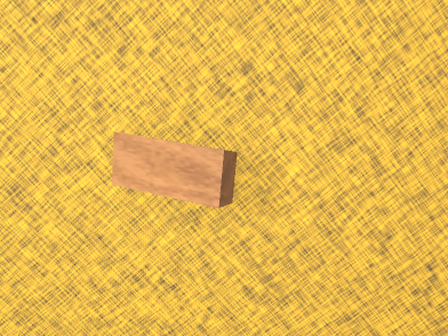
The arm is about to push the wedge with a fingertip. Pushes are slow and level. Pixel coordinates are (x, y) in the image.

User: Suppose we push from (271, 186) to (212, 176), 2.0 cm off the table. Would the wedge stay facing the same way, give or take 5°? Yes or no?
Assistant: Yes
